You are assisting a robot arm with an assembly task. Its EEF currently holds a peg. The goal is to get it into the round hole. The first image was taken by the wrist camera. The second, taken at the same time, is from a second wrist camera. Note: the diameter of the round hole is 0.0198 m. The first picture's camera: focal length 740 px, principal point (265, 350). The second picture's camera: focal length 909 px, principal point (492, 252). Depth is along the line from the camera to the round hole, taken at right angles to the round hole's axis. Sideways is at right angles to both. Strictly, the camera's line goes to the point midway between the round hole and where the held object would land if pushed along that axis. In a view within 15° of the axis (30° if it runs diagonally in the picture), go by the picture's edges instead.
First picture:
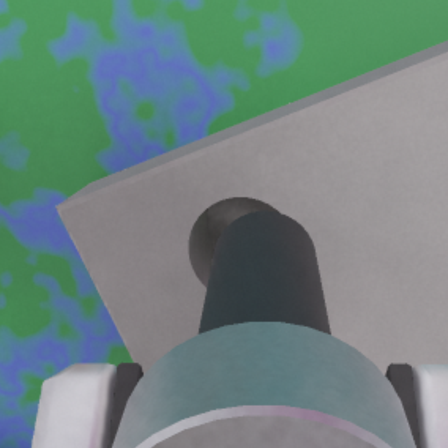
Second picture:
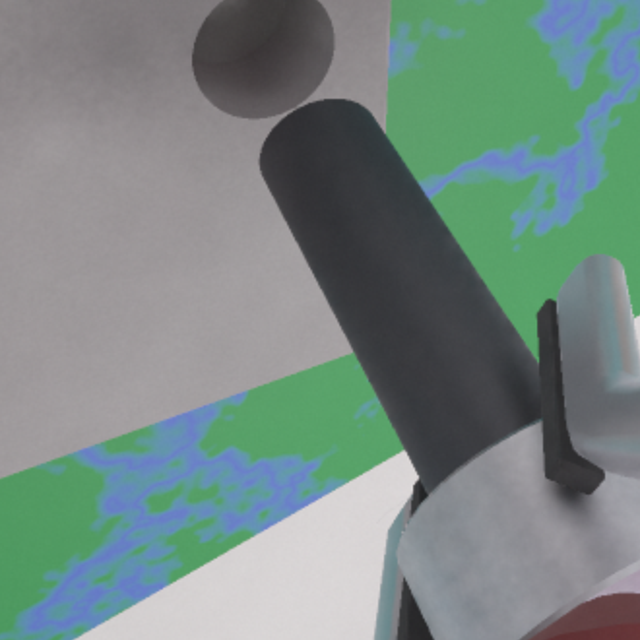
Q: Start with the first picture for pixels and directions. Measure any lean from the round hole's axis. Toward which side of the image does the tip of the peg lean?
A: Left
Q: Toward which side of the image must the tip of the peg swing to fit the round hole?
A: Right
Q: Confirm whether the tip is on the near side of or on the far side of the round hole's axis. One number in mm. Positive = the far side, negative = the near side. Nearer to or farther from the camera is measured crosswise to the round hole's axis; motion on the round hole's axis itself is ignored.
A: -5.4
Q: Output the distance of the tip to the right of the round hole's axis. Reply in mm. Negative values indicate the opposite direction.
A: 3.7
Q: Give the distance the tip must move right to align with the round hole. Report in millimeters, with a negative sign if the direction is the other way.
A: -3.7
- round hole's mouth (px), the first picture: (242, 252)
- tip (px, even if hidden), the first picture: (264, 257)
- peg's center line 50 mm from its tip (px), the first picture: (264, 423)
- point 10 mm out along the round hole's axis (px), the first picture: (233, 270)
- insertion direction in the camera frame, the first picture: [0.12, -0.43, 0.89]
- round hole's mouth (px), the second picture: (266, 53)
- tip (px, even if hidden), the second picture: (315, 140)
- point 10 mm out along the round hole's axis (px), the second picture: (296, 89)
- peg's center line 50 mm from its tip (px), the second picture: (498, 450)
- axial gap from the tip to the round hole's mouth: 12.7 mm
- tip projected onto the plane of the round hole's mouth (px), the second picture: (277, 93)
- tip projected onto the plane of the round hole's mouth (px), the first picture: (273, 234)
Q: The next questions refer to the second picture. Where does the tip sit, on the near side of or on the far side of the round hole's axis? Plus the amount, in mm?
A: far side, 6.1 mm
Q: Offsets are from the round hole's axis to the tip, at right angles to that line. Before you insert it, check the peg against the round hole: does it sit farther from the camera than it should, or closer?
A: Farther
